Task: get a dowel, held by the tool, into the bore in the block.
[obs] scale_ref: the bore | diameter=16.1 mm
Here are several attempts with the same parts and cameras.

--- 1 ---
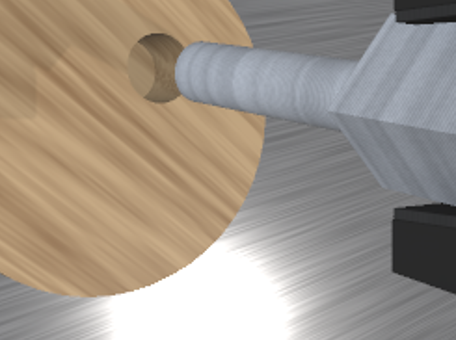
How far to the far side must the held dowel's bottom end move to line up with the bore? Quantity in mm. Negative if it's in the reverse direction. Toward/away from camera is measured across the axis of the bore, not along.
-5
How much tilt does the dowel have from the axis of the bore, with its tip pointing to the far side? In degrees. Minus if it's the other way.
-7
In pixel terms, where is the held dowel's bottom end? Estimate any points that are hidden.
(194, 70)
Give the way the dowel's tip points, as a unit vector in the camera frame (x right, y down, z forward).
[-0.75, -0.15, 0.64]
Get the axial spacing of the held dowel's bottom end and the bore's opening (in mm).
7

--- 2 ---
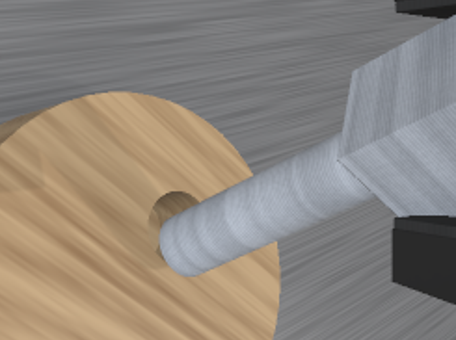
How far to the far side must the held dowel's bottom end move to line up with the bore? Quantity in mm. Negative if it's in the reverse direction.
2
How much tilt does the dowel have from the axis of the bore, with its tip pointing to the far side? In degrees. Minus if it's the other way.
-6
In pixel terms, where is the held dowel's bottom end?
(178, 248)
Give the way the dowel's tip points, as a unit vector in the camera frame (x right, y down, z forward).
[-0.78, 0.39, 0.50]
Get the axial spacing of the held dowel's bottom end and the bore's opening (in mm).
3

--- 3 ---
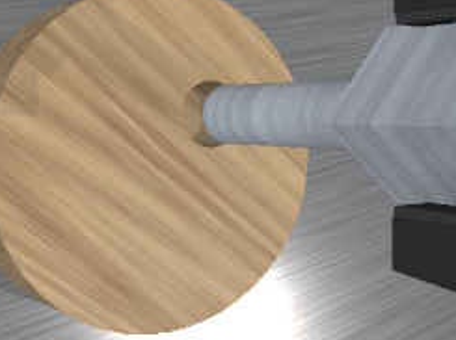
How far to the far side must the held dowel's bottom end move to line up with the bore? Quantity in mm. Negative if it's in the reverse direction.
0
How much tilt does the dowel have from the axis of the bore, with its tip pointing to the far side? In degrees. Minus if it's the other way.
0
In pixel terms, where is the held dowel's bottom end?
(223, 114)
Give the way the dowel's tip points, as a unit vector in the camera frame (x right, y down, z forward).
[-0.67, -0.02, 0.74]
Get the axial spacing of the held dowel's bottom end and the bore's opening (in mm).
5

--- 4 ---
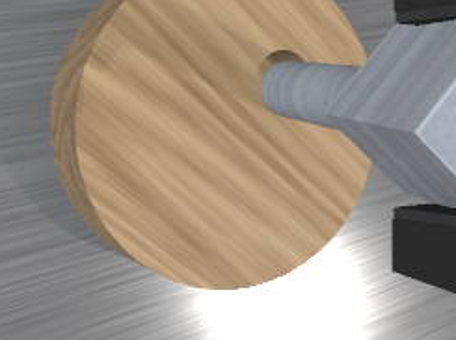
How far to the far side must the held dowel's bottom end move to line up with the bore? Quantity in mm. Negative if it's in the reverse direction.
1
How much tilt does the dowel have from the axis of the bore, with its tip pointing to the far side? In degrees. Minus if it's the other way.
8
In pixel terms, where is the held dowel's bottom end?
(284, 88)
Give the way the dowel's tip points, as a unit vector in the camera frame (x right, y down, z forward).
[-0.46, -0.11, 0.88]
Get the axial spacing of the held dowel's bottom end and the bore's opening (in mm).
2

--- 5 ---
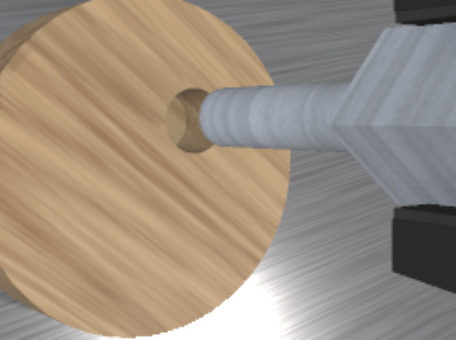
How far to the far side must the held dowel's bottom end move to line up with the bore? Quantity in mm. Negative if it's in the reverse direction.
0
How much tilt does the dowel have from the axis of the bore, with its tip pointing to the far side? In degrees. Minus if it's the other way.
0
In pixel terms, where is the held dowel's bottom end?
(220, 117)
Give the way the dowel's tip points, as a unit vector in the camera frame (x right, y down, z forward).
[-0.68, -0.01, 0.73]
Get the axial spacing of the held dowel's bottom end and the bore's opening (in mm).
12

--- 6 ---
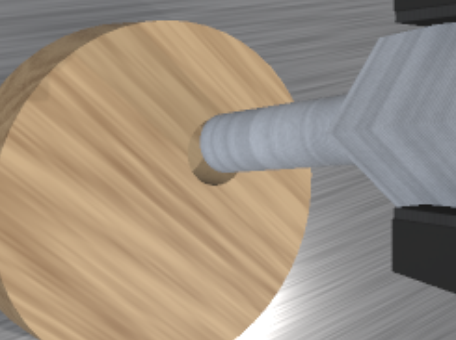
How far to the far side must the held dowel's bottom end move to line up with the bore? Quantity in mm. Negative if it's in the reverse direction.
1
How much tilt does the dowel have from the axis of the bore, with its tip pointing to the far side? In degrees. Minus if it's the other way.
2
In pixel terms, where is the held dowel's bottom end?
(220, 143)
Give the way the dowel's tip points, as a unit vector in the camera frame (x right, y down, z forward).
[-0.68, 0.07, 0.73]
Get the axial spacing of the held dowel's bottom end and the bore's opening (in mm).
2
